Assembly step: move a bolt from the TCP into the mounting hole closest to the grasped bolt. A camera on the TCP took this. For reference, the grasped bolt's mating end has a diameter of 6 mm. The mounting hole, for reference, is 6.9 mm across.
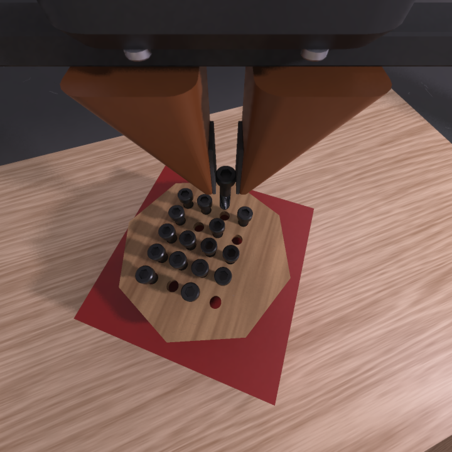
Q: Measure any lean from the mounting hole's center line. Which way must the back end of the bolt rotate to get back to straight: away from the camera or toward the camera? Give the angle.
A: Away from the camera, 6°

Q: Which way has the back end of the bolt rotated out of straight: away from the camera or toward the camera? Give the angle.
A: Toward the camera, 6°

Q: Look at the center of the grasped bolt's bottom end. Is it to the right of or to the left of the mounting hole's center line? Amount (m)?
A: Right, 0.0001 m

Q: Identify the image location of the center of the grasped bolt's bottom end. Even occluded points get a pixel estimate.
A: (224, 205)

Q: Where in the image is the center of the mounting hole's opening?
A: (224, 216)

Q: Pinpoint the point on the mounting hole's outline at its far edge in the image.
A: (224, 211)

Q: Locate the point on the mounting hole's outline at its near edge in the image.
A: (224, 220)

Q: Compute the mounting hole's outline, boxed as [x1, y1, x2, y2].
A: [219, 211, 229, 220]

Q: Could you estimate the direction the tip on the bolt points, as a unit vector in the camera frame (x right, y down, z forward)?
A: [-0.02, 0.31, 0.95]

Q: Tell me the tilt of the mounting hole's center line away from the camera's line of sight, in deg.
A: 26°

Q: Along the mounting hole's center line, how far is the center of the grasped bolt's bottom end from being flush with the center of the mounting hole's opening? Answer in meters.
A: 0.0137 m

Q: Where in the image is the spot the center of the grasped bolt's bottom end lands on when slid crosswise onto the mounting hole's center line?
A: (224, 205)

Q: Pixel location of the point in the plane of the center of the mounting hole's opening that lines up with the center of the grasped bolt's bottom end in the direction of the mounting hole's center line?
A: (224, 215)

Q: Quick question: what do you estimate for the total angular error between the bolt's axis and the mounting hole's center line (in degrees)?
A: 6°
